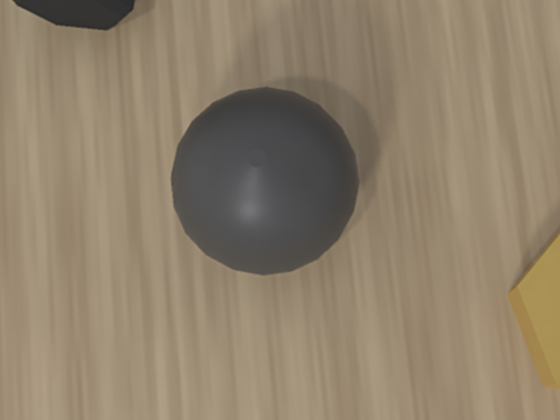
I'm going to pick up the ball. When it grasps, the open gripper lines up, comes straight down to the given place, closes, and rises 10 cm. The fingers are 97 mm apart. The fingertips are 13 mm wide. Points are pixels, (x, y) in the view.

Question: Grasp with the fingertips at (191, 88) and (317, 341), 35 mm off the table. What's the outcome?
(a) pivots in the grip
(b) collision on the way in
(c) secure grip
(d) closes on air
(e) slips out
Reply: c
